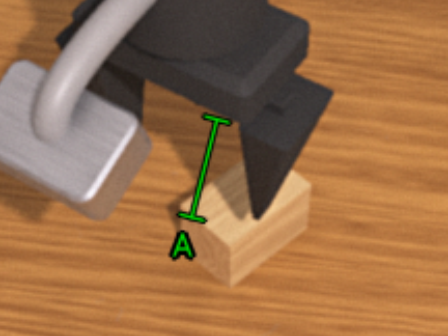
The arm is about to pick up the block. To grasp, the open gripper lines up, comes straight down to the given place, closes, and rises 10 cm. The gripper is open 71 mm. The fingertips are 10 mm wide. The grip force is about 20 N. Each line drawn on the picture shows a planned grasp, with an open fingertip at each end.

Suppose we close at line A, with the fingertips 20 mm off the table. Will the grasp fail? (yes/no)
yes
